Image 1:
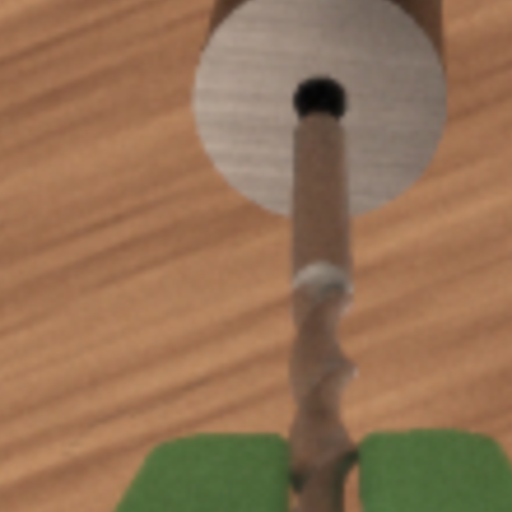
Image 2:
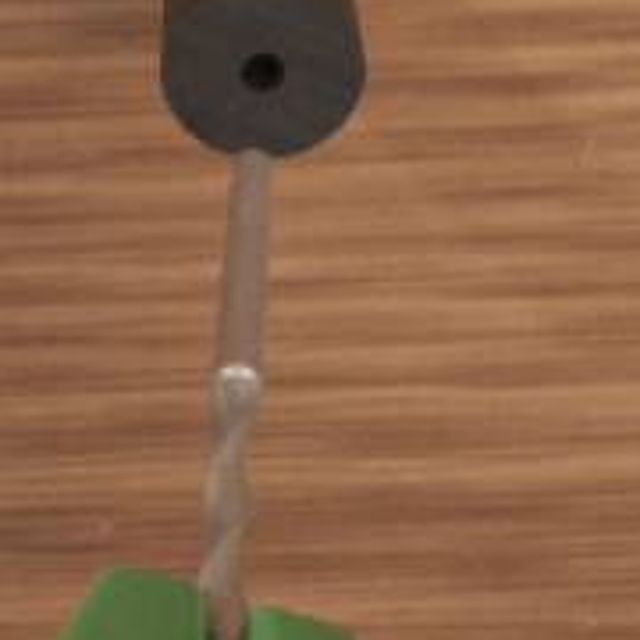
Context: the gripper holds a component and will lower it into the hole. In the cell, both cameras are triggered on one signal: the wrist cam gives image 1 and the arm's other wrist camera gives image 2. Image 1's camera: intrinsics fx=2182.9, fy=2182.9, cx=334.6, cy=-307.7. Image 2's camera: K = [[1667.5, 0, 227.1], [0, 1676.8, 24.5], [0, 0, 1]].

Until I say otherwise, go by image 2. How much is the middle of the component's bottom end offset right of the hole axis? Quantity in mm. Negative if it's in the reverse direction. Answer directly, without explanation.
-1.1

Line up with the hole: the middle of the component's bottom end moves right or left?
Right

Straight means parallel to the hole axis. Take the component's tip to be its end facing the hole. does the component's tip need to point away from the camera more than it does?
yes

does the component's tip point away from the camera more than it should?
no

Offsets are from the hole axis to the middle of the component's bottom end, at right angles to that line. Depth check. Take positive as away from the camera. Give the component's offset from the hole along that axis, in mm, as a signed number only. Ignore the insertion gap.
+1.7

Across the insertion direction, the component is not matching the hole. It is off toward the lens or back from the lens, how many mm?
Back from the lens, 1.7 mm.

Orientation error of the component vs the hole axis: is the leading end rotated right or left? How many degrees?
Right, 4°
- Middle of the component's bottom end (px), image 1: (319, 137)
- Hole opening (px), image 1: (320, 101)
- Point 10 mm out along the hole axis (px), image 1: (314, 160)
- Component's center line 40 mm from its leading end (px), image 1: (324, 435)
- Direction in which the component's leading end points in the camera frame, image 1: [-0.01, -0.13, 0.99]
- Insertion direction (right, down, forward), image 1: [0.03, -0.19, 0.98]
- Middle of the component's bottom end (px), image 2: (252, 164)
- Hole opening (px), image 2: (262, 72)
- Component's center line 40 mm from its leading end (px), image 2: (222, 576)
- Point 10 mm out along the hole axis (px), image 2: (265, 138)
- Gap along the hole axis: 11.0 mm
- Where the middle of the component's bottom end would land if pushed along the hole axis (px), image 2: (250, 90)
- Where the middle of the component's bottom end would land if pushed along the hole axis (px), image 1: (325, 74)

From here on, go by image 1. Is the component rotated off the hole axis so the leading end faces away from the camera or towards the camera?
Away

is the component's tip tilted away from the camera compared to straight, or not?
yes
